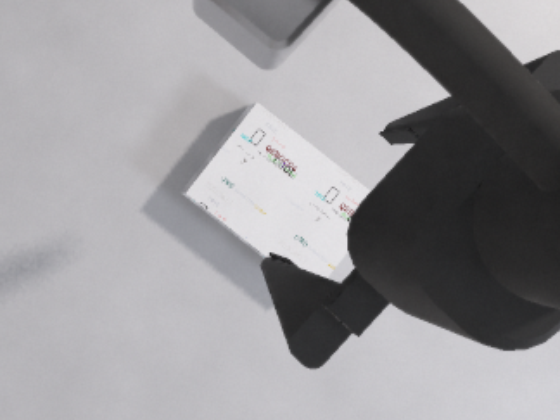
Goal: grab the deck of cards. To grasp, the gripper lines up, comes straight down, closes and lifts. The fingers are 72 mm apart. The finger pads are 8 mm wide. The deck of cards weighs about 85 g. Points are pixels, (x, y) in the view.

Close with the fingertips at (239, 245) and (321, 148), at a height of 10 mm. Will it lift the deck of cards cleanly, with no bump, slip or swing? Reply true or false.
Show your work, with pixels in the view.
Way in: clear.
The fingers overlap it by 8 mm from their tips.
Width at the pads: 64 mm
Once gripped, the pads press on it head-on.
Weight: about 85 g
Center of mass: (281, 197), 1 mm horizontally from the middle of where it's gripped
The pads can hold that.
Answer: true
